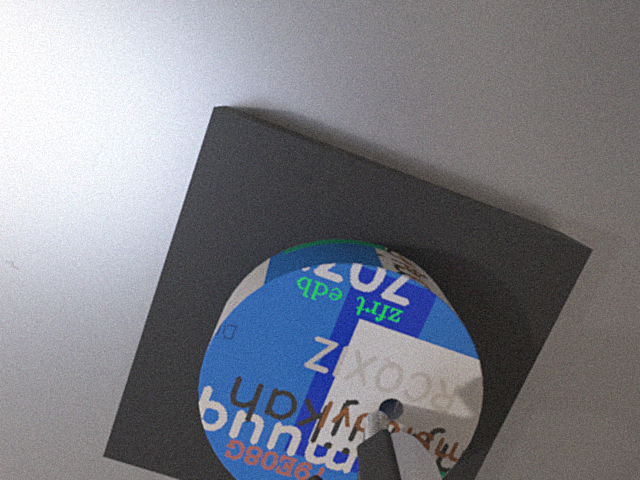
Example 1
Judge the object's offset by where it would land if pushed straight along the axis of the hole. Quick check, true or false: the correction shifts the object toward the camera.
False

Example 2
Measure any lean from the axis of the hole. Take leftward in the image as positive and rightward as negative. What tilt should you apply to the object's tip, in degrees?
11°

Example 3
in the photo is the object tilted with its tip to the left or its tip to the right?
right

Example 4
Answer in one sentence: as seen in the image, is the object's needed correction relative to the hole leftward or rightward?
Its needed correction is rightward.

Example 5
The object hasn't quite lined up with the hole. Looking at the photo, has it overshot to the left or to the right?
It has overshot to the left.
